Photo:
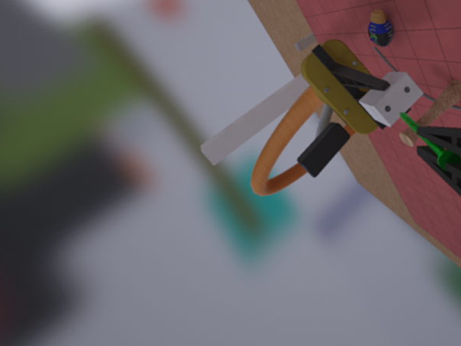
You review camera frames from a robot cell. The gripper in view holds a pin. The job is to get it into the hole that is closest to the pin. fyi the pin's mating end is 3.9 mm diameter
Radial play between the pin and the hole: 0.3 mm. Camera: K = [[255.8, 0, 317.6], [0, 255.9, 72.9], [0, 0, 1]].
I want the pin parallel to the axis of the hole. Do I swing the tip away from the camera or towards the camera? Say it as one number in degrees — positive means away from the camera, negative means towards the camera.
-6
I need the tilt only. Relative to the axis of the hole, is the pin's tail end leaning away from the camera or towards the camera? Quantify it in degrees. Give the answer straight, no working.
6 degrees towards
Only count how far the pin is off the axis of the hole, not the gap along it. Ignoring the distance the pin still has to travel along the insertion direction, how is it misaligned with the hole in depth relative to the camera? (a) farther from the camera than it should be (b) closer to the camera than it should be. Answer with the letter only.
b
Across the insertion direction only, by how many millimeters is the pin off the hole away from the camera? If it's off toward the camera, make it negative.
-1.1 mm
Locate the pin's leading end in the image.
(400, 112)
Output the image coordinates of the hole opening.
(387, 108)
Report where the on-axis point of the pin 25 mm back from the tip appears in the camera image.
(415, 127)
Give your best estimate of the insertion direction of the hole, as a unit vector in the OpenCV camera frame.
[-0.16, -0.01, 0.99]
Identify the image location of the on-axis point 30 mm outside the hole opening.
(410, 116)
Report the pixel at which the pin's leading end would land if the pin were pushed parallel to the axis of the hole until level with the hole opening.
(386, 107)
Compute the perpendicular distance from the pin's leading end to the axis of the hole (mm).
1.1
